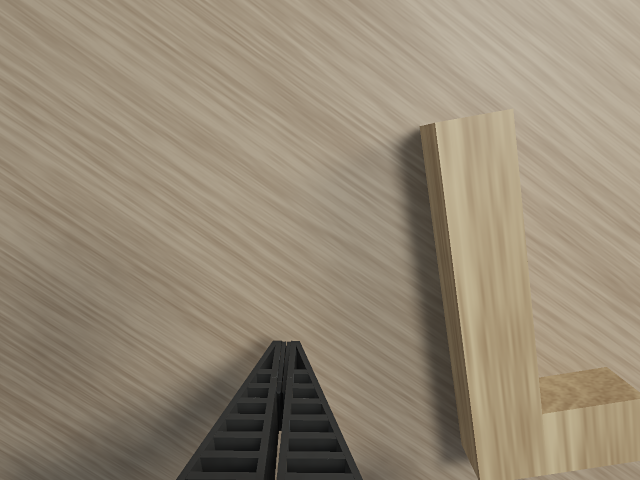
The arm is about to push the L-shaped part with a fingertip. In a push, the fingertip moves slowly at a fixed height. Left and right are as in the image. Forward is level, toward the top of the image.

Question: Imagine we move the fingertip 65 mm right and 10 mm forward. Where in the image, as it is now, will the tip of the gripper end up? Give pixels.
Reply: (503, 328)

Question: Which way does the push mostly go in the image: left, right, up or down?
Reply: right

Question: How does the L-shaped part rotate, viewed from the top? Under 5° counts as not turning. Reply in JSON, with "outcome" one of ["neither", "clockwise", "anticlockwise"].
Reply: {"outcome": "neither"}

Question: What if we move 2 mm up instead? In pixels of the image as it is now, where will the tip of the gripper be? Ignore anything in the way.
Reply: (286, 363)

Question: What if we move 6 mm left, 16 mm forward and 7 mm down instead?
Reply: (269, 301)

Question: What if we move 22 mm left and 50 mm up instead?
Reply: (159, 467)

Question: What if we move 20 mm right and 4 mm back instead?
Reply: (354, 373)

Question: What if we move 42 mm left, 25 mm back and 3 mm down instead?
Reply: (159, 426)
